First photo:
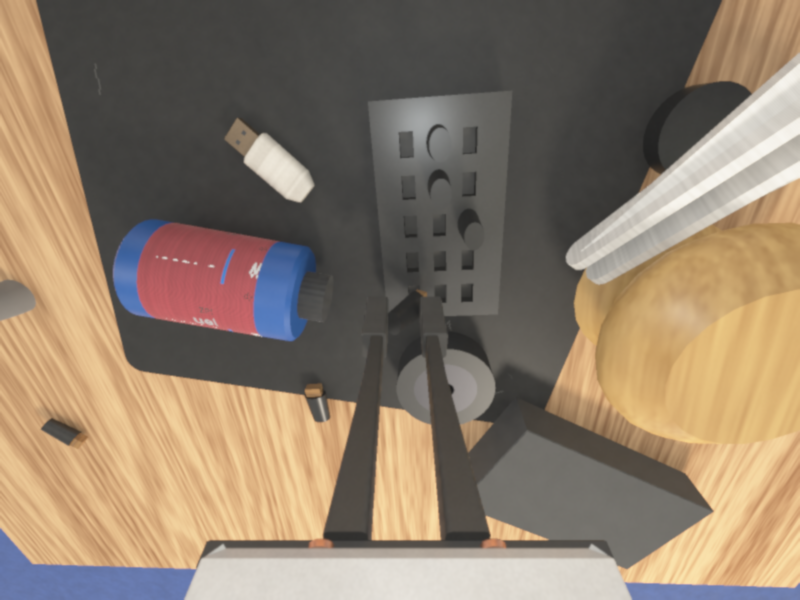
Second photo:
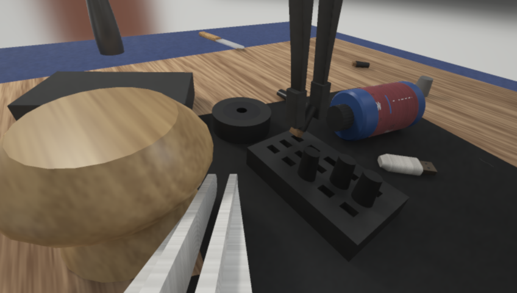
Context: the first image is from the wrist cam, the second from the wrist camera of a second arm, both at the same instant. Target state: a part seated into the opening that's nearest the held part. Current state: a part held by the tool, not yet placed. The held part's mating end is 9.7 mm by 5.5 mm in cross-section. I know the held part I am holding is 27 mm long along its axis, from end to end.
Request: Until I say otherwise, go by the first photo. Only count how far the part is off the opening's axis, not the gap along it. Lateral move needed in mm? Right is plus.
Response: -4.2 mm
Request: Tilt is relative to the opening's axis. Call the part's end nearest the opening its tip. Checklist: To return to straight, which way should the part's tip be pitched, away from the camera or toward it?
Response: The tip should be pitched 2° away from the camera.
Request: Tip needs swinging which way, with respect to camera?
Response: Away from the camera.
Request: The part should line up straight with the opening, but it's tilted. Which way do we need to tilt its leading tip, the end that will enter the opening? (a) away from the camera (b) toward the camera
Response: a
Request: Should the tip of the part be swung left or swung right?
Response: It should be swung left.
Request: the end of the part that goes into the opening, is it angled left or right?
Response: right
